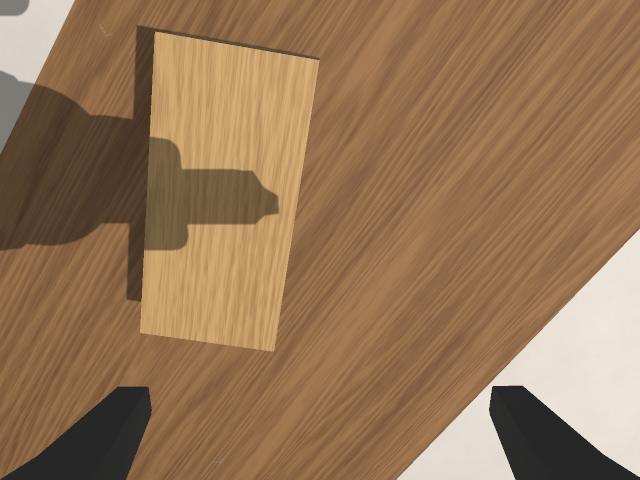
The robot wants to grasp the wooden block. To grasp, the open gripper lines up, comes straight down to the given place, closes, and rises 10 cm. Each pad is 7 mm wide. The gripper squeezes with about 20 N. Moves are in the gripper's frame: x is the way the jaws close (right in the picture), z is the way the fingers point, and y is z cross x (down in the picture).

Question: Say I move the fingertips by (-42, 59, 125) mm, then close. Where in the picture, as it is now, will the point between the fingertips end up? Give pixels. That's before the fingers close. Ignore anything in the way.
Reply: (229, 332)

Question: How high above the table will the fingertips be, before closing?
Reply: 17 mm

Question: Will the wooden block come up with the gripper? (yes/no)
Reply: no
